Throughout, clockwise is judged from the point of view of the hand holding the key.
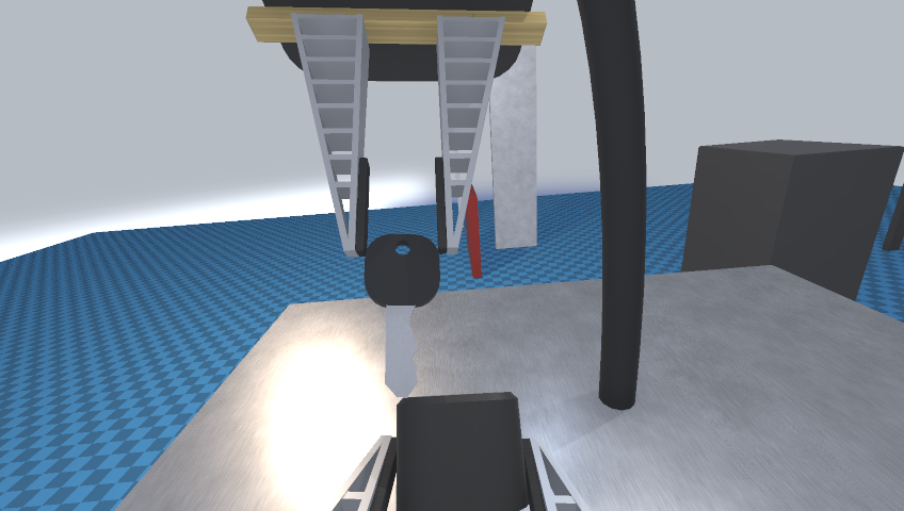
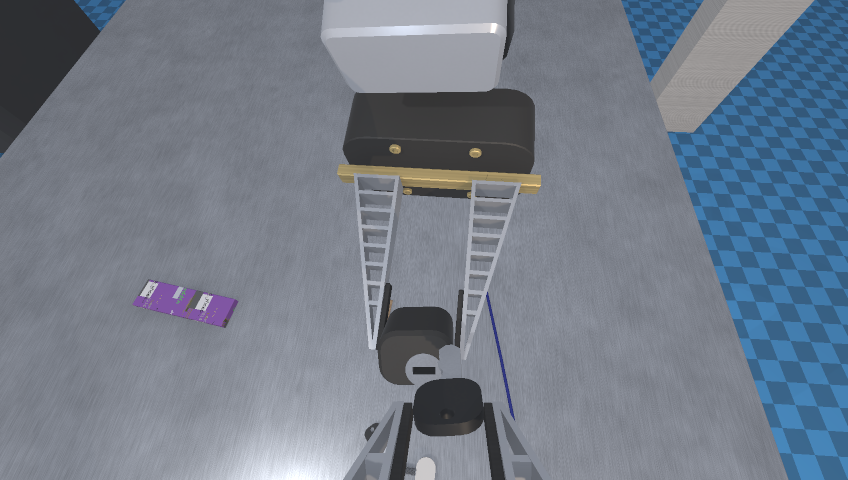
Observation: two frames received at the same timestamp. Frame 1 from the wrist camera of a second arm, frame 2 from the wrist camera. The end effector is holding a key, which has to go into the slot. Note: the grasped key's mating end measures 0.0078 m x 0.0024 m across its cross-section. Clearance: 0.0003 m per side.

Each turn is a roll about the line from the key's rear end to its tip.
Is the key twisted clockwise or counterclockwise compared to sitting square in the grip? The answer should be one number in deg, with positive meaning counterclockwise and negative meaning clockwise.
5
